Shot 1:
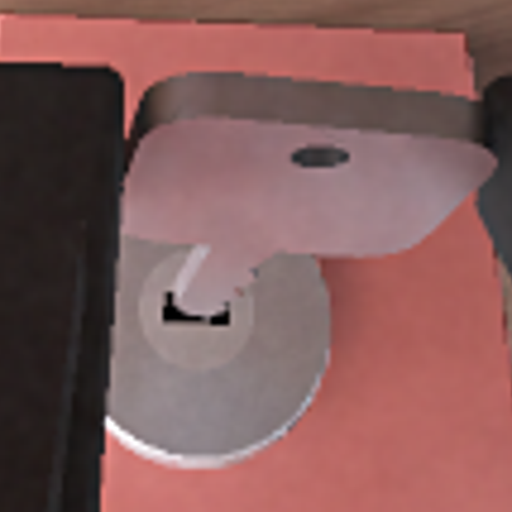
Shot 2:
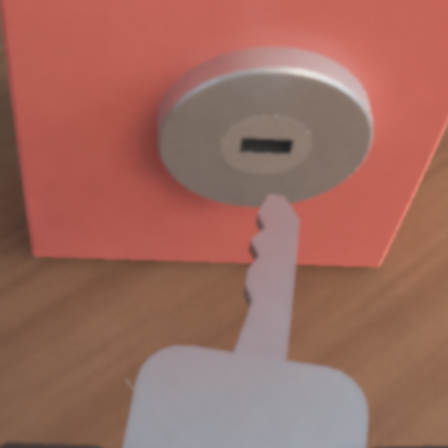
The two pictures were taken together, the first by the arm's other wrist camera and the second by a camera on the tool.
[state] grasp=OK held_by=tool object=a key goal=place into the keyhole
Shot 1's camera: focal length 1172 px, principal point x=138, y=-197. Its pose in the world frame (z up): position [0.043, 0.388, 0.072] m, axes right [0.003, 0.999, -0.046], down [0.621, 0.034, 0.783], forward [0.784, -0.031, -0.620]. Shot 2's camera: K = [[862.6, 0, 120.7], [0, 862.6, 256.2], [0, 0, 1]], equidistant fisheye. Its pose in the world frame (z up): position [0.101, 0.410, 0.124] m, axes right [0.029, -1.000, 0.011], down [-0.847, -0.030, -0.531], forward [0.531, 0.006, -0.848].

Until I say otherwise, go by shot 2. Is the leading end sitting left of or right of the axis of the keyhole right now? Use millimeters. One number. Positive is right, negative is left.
1
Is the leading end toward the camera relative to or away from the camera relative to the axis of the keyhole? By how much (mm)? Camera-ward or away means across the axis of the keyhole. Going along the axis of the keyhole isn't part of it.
Toward, 2 mm
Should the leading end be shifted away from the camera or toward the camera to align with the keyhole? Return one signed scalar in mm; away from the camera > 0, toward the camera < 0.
2
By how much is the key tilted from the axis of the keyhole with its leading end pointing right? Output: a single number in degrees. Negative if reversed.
9
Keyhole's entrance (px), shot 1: x=196, y=308
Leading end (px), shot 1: x=200, y=304
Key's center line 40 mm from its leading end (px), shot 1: x=310, y=145
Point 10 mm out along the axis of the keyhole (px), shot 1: x=200, y=279
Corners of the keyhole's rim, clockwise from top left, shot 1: x=164, y=291, x=229, y=294, x=229, y=325, x=163, y=322
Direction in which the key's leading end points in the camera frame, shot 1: [-0.15, 0.61, 0.78]
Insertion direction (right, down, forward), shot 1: [0.00, 0.62, 0.78]
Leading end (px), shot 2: x=275, y=200
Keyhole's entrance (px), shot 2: x=266, y=145
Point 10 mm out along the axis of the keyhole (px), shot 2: x=271, y=207
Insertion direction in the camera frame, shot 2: [0.03, -0.85, 0.53]
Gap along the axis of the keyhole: 11 mm
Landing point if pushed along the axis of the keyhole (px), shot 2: x=269, y=133
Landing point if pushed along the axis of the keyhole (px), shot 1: x=196, y=333
